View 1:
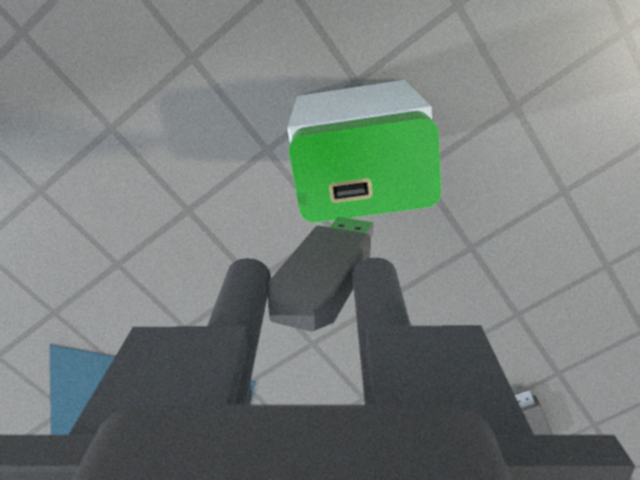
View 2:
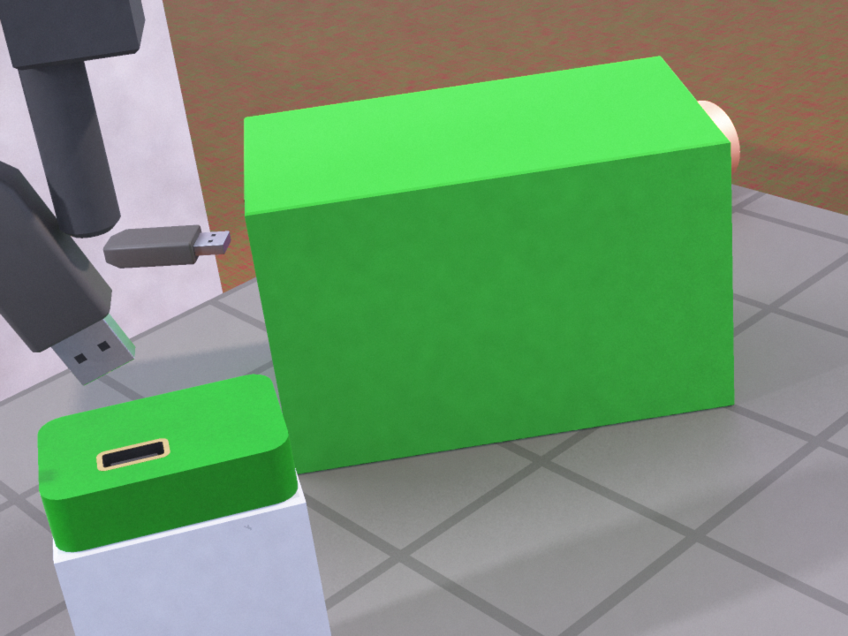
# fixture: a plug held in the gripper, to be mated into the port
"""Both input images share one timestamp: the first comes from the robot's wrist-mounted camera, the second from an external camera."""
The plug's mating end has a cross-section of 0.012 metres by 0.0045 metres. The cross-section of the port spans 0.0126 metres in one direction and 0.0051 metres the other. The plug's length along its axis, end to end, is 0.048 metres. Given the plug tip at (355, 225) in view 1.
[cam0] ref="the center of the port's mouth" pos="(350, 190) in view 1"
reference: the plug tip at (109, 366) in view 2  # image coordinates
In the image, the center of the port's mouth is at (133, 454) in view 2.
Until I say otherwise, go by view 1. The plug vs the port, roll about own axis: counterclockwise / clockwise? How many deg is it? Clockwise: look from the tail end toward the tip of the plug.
Clockwise, 8°
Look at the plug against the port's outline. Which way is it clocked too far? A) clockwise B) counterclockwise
A
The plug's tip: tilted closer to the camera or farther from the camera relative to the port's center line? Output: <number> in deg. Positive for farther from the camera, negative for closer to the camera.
-1
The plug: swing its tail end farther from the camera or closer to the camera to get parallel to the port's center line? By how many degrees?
Closer, 1°
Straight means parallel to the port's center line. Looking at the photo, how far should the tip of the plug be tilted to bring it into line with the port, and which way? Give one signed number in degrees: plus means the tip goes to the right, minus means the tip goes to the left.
-22°
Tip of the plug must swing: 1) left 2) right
1
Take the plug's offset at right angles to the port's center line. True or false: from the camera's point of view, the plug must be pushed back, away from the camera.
False
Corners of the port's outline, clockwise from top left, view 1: (332, 186), (367, 181), (369, 195), (334, 199)
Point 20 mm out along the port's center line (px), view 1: (353, 212)
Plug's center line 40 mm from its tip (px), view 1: (305, 296)
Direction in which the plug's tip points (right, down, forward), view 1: [0.37, -0.46, 0.80]
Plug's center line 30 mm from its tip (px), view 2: (17, 252)
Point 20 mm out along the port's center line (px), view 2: (111, 371)
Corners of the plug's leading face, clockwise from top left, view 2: (84, 374), (136, 346), (135, 359), (82, 386)
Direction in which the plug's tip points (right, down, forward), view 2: [0.46, 0.72, 0.52]
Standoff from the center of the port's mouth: 22.9 mm
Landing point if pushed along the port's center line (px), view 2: (134, 462)
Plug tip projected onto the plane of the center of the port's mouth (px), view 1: (351, 199)
